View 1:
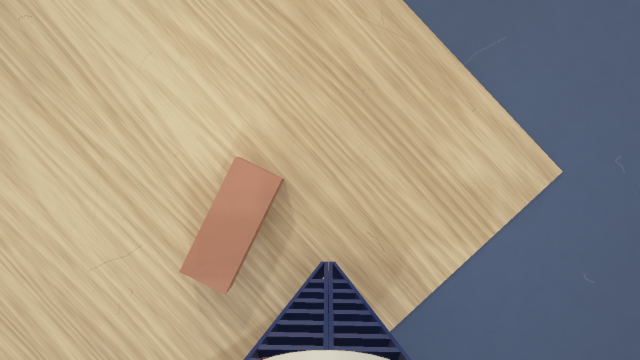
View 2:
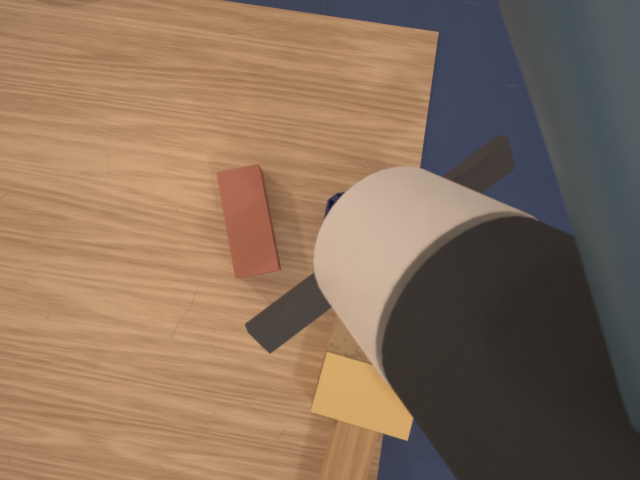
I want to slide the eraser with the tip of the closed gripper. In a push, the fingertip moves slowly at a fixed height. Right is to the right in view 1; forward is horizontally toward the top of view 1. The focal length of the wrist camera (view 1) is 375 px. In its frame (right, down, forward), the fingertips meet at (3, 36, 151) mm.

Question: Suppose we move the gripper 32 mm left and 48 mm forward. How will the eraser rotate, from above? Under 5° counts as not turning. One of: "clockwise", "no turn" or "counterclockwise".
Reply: counterclockwise

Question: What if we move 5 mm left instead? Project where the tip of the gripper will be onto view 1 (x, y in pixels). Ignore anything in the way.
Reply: (314, 268)
